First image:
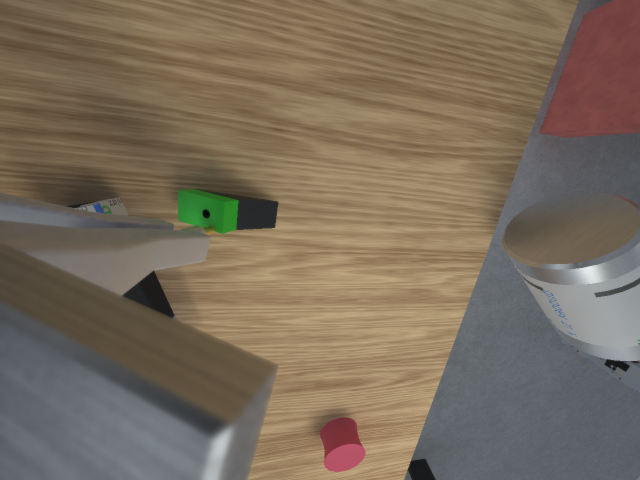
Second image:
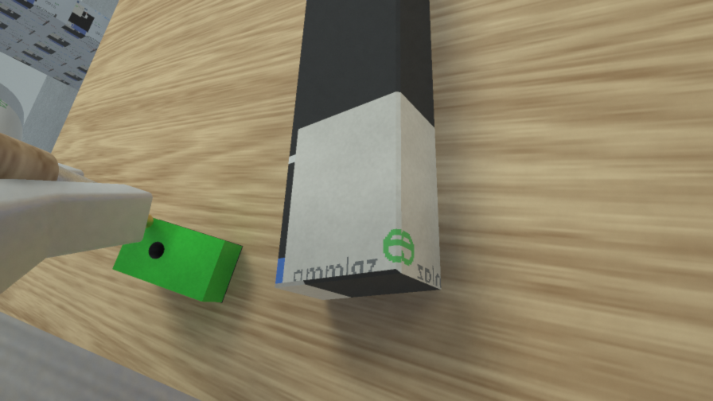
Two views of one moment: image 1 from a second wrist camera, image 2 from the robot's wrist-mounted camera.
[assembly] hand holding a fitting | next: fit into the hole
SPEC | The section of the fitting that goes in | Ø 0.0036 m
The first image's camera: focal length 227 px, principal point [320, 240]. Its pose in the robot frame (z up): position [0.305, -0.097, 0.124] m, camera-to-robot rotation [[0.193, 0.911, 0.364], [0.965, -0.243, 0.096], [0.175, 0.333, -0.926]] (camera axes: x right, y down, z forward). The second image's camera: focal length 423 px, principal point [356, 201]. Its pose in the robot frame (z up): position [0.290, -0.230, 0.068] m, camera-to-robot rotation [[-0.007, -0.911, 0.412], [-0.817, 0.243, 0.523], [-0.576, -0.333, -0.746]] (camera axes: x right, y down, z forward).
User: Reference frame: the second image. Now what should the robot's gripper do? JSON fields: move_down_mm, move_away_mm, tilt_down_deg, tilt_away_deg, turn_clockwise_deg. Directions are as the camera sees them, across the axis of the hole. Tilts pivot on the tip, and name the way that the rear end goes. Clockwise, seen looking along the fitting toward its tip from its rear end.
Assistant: {"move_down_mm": 6.0, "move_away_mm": -4.4, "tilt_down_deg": 3, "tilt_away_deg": 0, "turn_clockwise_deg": 0}
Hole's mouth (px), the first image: [206, 213]
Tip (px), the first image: [213, 228]
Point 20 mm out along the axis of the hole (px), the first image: [165, 221]
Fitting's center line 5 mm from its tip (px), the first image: [204, 231]
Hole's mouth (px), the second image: [156, 250]
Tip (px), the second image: [148, 221]
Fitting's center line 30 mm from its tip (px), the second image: [45, 181]
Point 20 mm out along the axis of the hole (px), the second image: [93, 236]
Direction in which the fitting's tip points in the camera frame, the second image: [0.14, 0.28, 0.95]
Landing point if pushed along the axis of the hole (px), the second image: [149, 222]
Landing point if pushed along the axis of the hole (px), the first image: [214, 228]
